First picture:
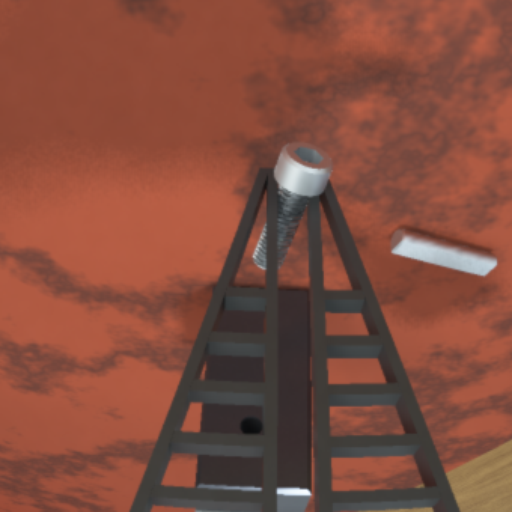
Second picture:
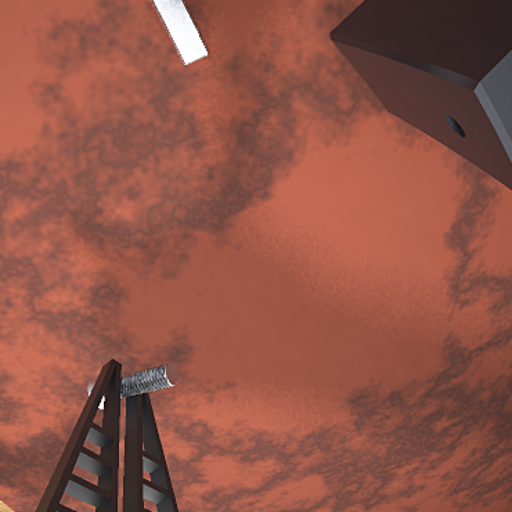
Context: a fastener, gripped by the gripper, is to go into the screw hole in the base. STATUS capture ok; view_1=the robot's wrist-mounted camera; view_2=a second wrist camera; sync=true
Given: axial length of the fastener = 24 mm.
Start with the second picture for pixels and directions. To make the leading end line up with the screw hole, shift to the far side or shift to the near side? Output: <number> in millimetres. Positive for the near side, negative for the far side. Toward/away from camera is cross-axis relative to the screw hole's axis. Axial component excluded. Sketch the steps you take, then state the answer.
The second picture: leading end at (171, 374), screw hole at (455, 125)
The first picture: leading end at (267, 260), screw hole at (251, 426)
Let g be the gap along the axis, d the offset away from the second picture's camera, and s the offset downward in the second picture
s ≈ 0.4 mm
In the second picture it looks 85.1 mm out along the axis: 0.96 g + 0.27 d = 85.1
In the first picture it looks 31.2 mm out along the axis: 0.36 g + 0.73 d - 0.58 s = 31.2
Solving: g = 88.9 mm, d = -0.8 mm
Answer: -0.8
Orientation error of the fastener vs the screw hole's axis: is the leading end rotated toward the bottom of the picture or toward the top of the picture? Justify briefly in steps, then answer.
Leading end at (171, 374)
10 mm back along its center line: (139, 382)
If it were straight, that would be at (144, 395)
The difference has a component of 13.4 px toward the top of the picture
At about 3.84 px/mm, that's 13.4 / 3.84 = 3.5 mm
Its back end leans asin(3.5 / 10) = 20° that way, so its leading end points toward the bottom of the picture
Answer: Down
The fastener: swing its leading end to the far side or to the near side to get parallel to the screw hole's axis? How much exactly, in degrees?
Far side, 5°
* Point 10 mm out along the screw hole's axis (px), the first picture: (252, 413)
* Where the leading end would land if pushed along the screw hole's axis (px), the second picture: (456, 126)
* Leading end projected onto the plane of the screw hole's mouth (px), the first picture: (251, 428)
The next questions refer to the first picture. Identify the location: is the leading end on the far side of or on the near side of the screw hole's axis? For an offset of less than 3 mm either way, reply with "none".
none
